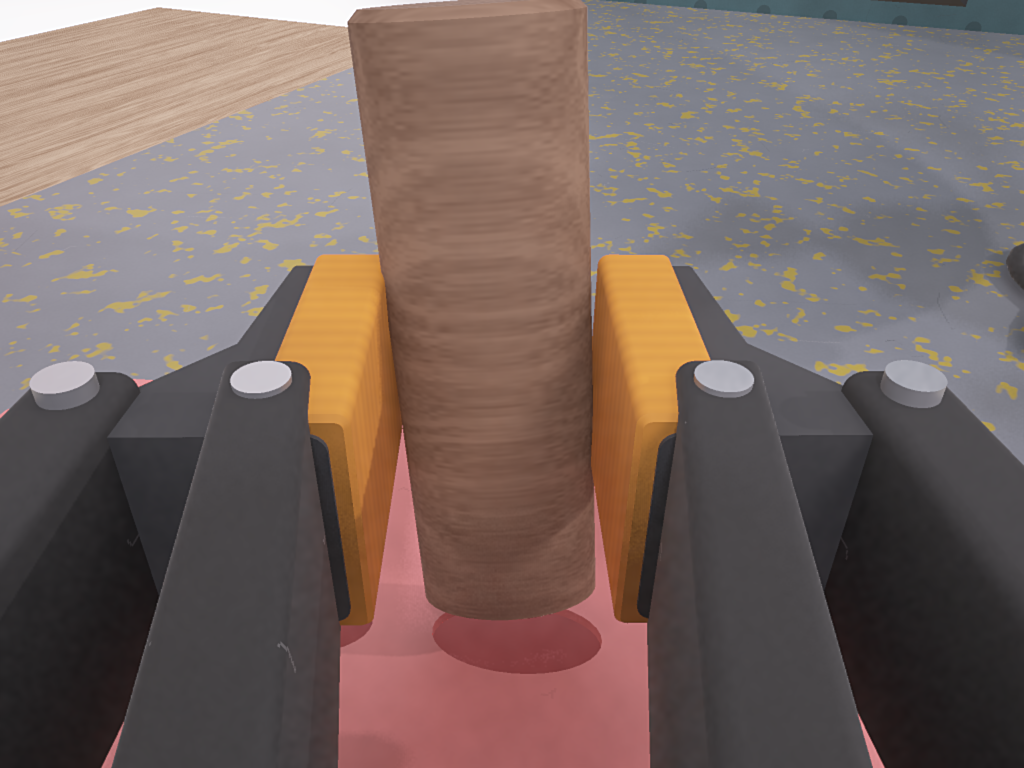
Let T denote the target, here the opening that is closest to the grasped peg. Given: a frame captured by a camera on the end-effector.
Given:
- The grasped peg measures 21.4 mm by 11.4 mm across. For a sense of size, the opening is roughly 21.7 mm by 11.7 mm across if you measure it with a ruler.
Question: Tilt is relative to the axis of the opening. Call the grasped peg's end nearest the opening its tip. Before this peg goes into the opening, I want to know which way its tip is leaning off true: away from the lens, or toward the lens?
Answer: Toward the lens

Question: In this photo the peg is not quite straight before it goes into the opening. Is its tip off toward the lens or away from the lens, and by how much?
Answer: Toward the lens, 6°

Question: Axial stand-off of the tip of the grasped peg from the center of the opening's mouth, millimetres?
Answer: 5.3 mm

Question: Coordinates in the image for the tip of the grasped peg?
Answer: [510, 593]

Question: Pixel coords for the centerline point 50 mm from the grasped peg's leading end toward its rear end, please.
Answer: [481, 201]

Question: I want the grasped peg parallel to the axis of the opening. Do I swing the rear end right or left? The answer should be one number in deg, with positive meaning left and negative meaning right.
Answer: -4

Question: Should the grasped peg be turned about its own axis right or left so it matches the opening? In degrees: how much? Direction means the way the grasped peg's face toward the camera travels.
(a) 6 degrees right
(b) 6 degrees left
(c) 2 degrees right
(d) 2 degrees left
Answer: b

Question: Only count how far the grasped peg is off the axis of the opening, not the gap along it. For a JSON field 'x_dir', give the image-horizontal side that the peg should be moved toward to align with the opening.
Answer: right

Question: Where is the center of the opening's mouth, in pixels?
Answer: [516, 634]

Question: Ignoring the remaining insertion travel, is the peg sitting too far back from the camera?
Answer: Yes.

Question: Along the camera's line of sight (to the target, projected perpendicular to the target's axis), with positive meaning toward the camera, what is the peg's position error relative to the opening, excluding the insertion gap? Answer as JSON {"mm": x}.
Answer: {"mm": -2.1}

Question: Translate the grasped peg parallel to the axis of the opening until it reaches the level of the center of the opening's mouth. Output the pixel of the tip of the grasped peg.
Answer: [510, 621]

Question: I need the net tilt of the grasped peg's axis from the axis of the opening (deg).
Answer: 7 degrees
